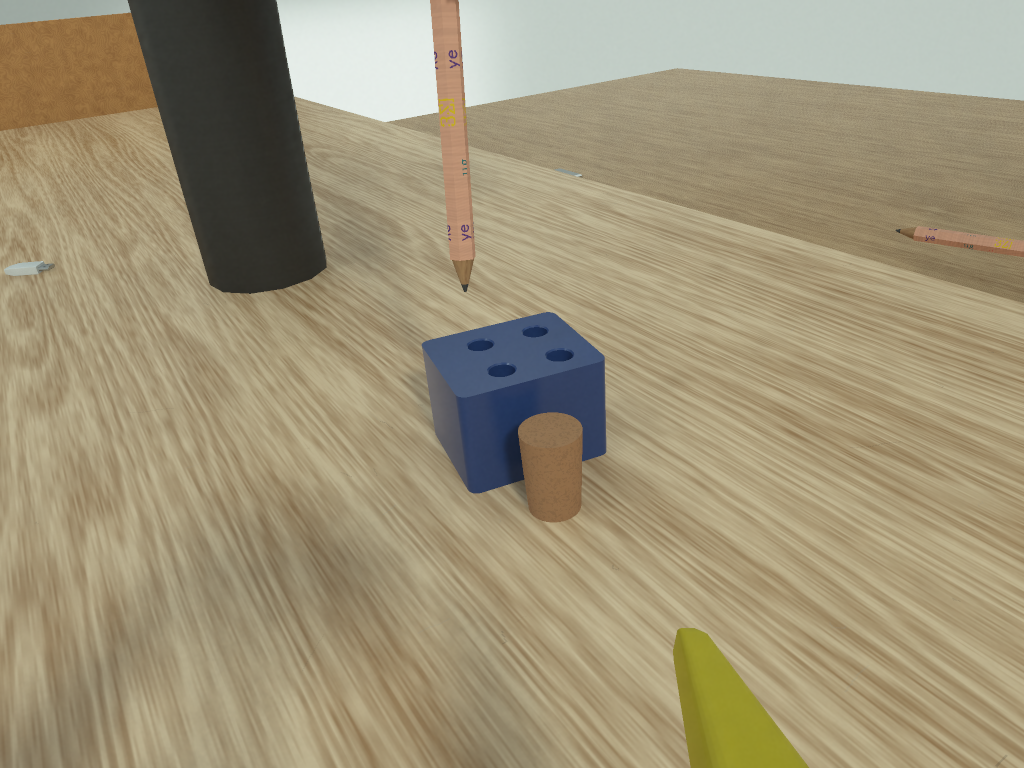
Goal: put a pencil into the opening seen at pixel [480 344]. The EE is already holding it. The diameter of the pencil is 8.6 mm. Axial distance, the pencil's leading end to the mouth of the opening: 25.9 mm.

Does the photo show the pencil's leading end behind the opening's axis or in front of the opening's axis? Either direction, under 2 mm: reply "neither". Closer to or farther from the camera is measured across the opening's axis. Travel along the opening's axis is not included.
in front

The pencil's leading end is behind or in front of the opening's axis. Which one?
in front

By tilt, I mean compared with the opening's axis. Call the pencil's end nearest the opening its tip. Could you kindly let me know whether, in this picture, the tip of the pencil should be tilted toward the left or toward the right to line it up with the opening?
The tip should be tilted toward the right.

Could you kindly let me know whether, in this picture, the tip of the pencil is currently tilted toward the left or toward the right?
The tip is tilted toward the left.

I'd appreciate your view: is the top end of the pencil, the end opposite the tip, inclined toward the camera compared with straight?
No

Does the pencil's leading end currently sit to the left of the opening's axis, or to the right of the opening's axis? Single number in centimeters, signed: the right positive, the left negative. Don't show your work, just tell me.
-0.31

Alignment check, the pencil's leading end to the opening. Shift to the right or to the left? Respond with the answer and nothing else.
right

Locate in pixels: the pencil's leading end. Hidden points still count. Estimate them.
(465, 291)

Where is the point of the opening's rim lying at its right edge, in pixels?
(492, 343)

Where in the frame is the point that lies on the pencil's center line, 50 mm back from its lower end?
(453, 130)

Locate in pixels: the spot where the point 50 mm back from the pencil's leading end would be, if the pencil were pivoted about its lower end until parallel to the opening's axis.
(446, 134)

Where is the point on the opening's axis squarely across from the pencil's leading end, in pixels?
(472, 277)

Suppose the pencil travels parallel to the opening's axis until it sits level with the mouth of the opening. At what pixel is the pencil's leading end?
(473, 361)
